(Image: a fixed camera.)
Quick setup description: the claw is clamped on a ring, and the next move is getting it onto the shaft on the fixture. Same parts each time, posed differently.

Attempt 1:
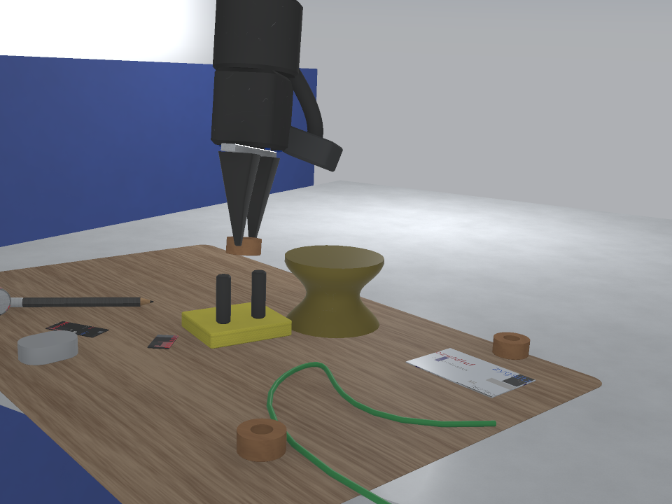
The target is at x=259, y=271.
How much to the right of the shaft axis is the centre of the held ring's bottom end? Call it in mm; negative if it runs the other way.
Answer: -13.7
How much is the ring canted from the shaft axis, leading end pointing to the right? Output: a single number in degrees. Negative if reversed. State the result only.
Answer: -2.7

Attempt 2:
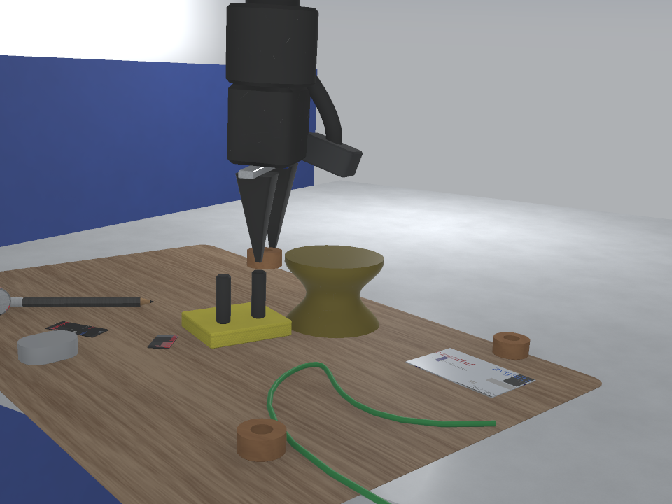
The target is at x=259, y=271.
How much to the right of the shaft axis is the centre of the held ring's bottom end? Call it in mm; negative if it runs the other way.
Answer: +4.5
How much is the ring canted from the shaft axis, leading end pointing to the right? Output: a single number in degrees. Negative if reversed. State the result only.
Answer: +0.6

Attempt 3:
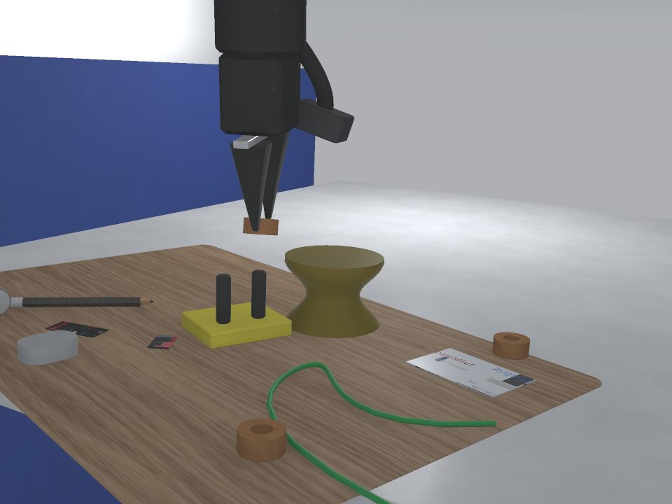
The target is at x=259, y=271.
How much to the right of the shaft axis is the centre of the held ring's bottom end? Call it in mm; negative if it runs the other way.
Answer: +0.5
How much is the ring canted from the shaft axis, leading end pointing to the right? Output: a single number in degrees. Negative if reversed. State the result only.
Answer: -2.6

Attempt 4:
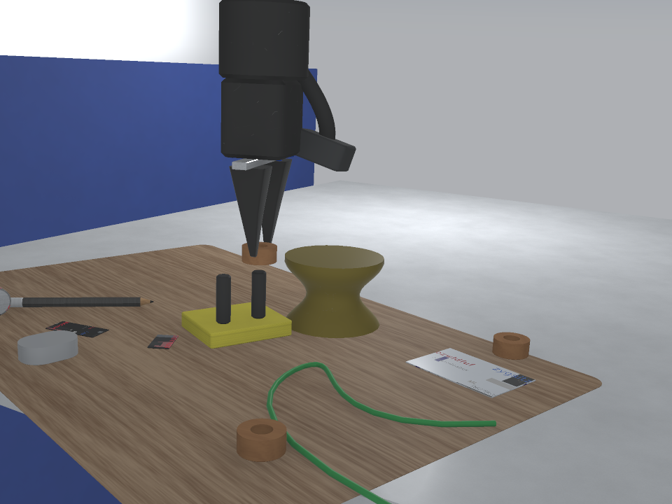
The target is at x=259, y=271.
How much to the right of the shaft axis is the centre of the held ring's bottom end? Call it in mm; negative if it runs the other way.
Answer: 0.0
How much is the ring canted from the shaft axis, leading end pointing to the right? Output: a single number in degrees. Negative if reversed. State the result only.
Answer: 0.0

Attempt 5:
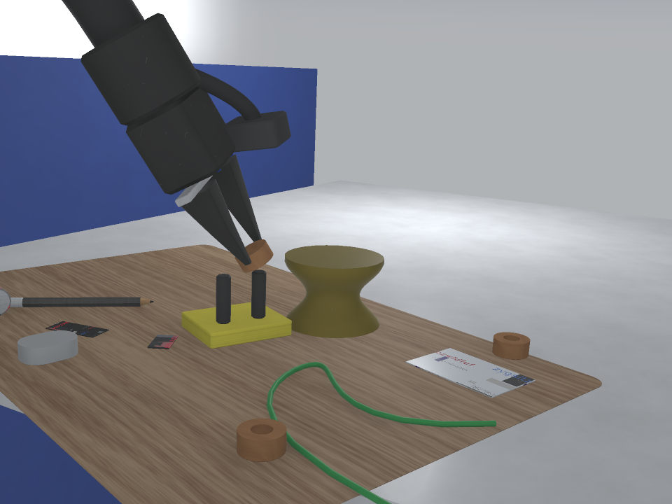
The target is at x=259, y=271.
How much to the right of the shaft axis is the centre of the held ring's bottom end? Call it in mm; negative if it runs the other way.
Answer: -0.8
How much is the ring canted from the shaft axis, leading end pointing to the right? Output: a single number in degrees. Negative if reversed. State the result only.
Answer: +30.6

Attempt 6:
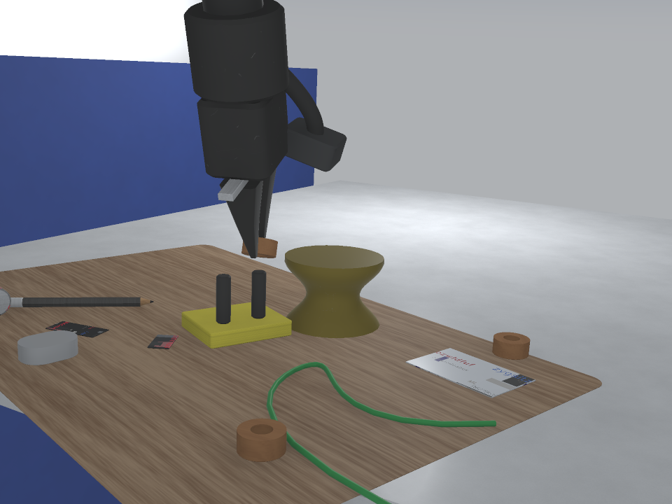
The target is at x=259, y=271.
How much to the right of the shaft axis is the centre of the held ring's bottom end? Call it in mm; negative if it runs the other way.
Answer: -0.5
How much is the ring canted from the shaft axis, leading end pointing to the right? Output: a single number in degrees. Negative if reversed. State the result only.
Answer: -6.2

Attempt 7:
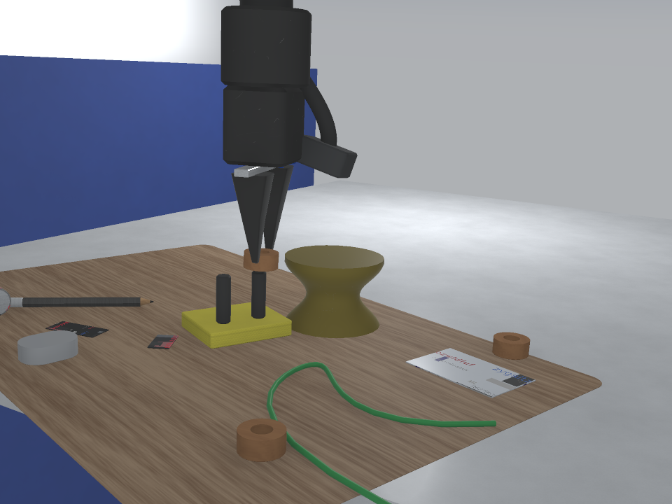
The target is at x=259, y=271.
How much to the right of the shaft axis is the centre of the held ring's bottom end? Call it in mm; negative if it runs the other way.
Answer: +1.3
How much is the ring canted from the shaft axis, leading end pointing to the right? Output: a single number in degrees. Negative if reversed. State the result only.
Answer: -2.1

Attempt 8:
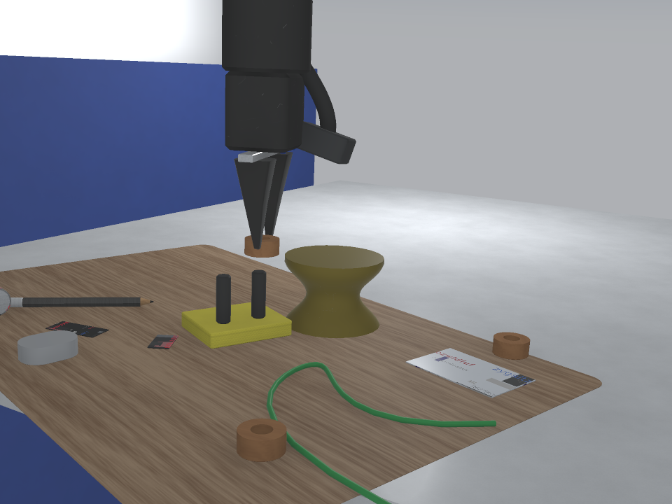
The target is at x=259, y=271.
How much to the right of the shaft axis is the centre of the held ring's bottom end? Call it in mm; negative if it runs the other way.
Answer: +2.1
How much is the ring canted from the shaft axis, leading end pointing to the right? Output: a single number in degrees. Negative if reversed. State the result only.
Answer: 0.0
